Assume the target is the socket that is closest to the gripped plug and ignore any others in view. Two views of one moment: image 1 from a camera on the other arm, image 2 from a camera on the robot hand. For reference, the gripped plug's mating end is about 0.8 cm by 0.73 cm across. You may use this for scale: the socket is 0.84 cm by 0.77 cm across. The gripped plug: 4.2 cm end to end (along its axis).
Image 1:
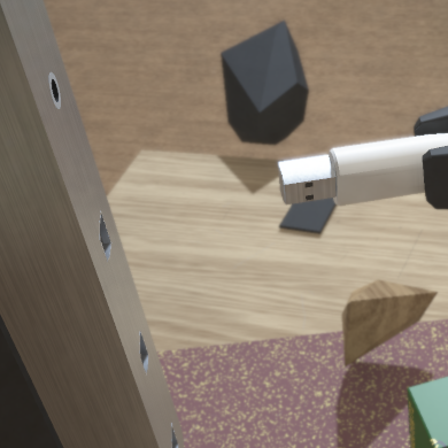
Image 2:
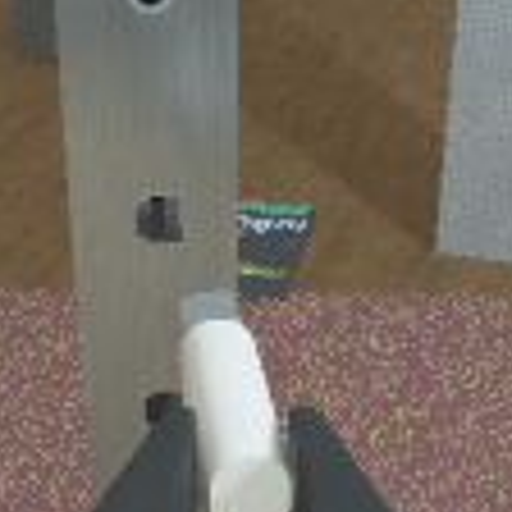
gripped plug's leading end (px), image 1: (281, 185)
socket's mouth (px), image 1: (104, 239)
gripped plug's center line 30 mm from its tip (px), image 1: (407, 166)
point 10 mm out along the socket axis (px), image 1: (151, 231)
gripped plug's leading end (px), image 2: (205, 316)
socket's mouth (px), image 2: (158, 220)
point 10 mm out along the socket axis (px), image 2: (158, 245)
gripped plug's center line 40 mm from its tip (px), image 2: (247, 493)
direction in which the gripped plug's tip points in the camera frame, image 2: [-0.14, -0.59, 0.79]
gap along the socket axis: 39 mm
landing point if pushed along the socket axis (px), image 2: (195, 205)
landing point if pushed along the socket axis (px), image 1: (103, 213)
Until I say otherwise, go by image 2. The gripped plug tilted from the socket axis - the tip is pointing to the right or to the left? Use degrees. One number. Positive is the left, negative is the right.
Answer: +4
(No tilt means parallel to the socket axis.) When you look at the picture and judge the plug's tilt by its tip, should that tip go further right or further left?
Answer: The tip should go further right.
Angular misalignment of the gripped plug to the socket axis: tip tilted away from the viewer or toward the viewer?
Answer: toward
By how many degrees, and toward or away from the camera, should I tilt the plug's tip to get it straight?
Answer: 3 degrees, away from the camera.
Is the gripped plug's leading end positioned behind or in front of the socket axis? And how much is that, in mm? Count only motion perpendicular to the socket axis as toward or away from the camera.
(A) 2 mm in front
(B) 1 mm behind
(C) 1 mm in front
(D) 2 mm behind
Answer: A
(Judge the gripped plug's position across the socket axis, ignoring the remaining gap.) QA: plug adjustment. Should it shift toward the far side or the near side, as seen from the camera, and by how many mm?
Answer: Far side, 2 mm
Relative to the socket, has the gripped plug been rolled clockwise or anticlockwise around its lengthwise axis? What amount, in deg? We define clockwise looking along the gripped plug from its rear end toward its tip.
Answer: 0 degrees
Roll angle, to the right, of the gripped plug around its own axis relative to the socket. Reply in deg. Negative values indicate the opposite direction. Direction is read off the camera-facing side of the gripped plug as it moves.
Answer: 0
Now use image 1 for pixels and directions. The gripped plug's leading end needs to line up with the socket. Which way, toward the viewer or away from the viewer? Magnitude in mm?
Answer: toward, 3 mm
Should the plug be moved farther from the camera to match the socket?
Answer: No
